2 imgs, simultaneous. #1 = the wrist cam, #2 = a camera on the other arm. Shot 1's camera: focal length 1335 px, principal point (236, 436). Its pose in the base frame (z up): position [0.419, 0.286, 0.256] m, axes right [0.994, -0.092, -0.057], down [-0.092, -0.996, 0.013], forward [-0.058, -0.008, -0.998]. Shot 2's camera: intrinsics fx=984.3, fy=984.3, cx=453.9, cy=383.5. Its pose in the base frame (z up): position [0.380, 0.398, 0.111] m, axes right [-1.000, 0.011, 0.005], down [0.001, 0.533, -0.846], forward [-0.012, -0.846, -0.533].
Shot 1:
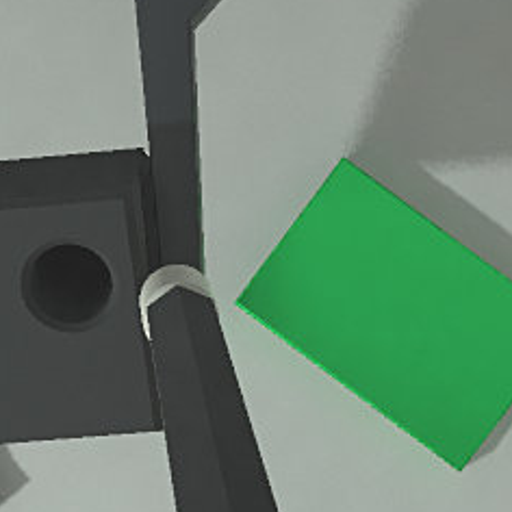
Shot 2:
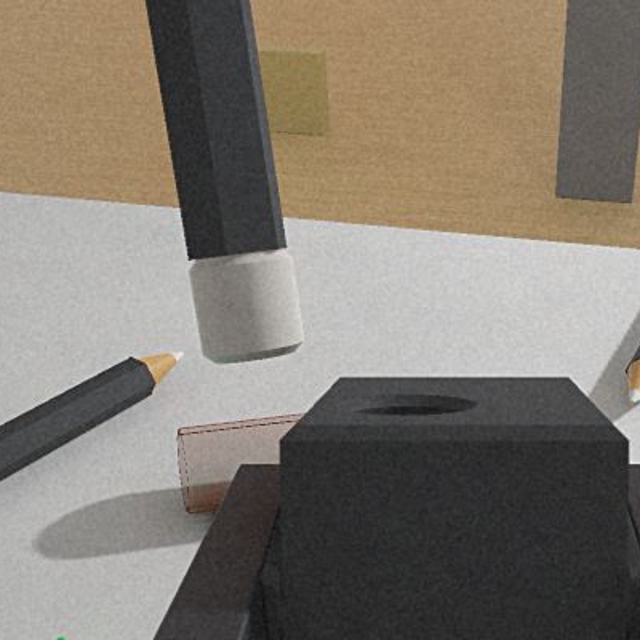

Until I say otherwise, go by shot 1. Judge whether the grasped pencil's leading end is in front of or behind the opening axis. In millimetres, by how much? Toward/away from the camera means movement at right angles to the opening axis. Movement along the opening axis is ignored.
in front, 4.6 mm
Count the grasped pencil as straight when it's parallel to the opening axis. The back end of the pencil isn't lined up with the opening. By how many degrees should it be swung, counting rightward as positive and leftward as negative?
-6°
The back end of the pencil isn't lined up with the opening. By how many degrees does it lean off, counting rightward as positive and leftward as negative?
+6°
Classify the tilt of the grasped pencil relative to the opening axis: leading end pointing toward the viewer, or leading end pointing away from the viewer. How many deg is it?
away, 4 degrees
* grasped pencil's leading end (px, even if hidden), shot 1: (176, 298)
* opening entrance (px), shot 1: (69, 286)
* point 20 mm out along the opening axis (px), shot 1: (51, 334)
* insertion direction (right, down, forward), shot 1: [0.01, -0.43, 0.90]
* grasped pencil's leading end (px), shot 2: (255, 356)
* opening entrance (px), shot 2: (407, 404)
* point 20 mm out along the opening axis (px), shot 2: (405, 215)
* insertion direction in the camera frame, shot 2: [0.00, 0.99, 0.13]
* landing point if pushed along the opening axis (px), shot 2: (256, 402)
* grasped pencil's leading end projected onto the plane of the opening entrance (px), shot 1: (178, 287)
